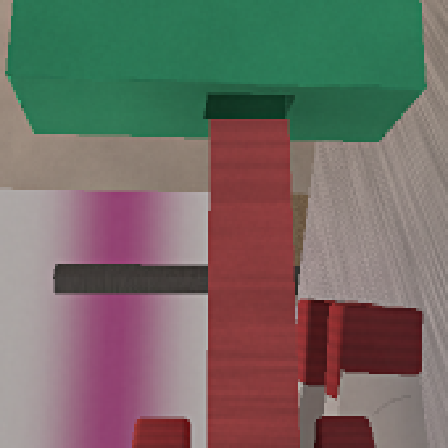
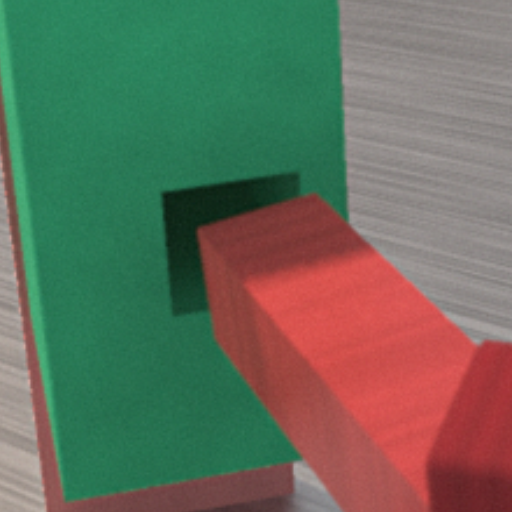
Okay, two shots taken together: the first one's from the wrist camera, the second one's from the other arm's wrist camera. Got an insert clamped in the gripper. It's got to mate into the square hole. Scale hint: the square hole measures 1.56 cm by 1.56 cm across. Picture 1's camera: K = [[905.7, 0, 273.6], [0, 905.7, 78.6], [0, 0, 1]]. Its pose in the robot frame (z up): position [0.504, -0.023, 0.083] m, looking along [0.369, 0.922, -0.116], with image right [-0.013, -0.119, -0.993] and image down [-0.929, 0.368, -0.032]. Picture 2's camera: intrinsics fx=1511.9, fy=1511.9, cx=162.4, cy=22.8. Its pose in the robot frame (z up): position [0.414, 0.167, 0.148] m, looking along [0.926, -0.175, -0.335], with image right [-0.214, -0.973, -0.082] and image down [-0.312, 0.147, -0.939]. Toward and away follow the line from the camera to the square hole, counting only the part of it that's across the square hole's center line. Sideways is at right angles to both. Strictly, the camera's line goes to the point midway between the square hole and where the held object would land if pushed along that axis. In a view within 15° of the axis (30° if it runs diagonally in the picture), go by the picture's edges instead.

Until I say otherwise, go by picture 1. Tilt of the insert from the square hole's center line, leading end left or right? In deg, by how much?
1° left

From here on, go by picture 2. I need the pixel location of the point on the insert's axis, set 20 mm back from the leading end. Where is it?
x=343, y=354

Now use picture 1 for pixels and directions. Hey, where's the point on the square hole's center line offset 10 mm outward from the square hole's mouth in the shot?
x=247, y=160

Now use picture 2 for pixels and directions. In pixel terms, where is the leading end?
x=263, y=264

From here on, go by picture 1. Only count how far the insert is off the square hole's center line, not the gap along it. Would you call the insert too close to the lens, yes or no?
Yes

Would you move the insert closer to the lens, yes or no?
No

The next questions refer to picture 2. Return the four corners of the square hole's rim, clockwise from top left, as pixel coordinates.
x=160, y=191, x=299, y=170, x=306, y=294, x=172, y=316

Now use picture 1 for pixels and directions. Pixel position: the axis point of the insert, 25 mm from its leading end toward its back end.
x=250, y=269

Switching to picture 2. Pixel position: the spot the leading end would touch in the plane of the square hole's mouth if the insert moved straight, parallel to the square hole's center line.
x=252, y=241

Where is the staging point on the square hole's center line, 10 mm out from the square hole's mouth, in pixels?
x=255, y=287

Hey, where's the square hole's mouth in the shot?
x=235, y=244

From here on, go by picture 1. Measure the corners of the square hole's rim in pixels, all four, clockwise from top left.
x=207, y=92, x=295, y=95, x=284, y=120, x=203, y=118

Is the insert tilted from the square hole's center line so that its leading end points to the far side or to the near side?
Far side

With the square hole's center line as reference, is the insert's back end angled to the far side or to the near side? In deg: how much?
9° to the near side

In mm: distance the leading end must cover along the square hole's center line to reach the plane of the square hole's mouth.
6 mm

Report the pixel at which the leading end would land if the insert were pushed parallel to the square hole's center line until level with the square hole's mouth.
x=248, y=104

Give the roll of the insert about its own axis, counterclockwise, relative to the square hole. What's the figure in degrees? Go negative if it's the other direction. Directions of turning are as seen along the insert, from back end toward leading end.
4

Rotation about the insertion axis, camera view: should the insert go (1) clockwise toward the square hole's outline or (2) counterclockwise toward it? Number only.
1

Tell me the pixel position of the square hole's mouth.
x=247, y=107

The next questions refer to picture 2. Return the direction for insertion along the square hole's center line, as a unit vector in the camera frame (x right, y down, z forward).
[-0.17, -0.32, 0.93]

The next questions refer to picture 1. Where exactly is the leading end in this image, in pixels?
x=248, y=133
